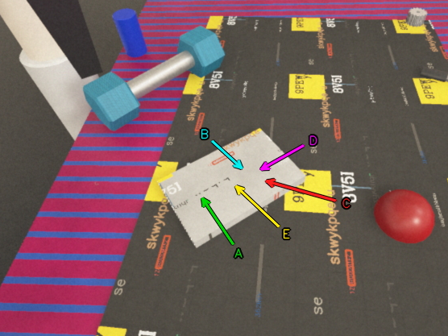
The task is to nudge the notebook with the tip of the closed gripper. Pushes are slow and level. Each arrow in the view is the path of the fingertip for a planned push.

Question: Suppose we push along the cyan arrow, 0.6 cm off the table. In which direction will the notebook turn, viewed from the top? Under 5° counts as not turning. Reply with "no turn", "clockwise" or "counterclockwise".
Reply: clockwise
